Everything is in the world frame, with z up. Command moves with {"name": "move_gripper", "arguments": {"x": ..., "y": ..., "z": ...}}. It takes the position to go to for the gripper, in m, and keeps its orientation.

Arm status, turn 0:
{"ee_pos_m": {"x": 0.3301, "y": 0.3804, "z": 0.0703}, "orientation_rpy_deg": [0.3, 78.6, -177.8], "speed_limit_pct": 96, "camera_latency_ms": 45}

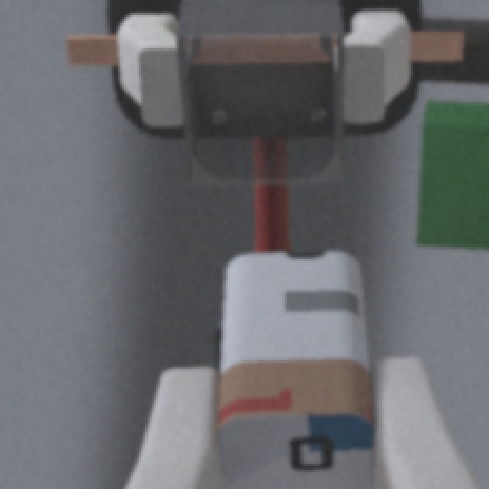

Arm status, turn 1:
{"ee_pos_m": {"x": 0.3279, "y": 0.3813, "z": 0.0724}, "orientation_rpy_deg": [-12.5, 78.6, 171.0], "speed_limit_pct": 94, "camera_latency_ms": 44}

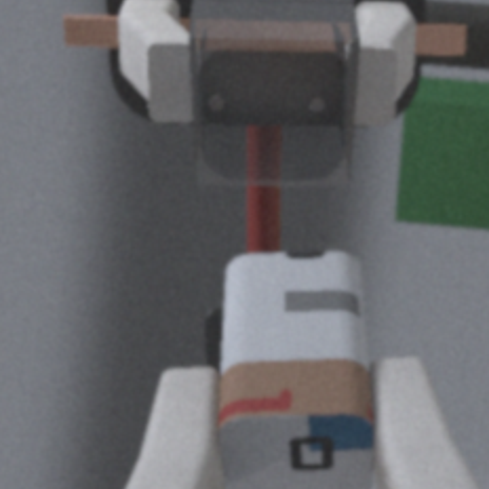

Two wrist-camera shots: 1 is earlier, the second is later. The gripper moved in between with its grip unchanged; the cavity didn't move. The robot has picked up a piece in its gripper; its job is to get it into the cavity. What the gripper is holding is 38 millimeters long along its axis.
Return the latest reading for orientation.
[-12.5, 78.6, 171.0]

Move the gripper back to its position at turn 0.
{"name": "move_gripper", "arguments": {"x": 0.3301, "y": 0.3804, "z": 0.0703}}

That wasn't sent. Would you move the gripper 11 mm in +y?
{"name": "move_gripper", "arguments": {"x": 0.3279, "y": 0.3923, "z": 0.0724}}
